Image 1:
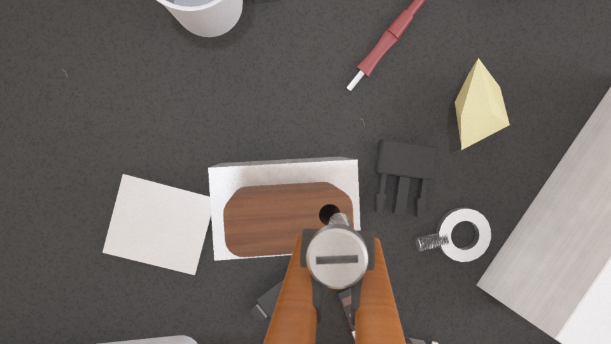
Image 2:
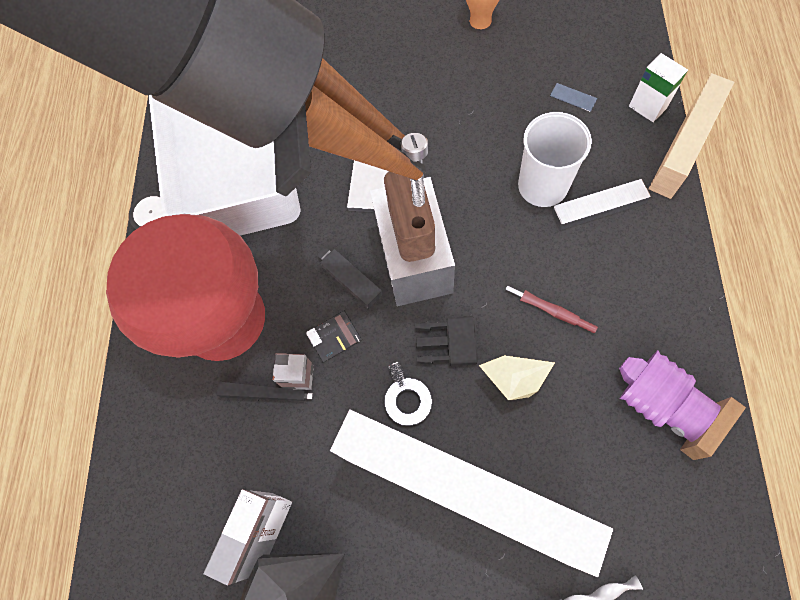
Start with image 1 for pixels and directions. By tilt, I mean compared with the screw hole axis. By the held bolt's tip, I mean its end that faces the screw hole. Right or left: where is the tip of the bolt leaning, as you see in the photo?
right
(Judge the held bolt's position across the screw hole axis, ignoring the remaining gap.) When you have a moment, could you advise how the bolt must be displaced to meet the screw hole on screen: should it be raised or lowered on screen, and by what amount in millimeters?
Lowered, 1 mm
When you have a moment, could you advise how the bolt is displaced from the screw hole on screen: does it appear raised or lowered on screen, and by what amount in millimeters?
Raised, 1 mm
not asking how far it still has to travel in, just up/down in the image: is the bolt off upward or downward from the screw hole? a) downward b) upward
b
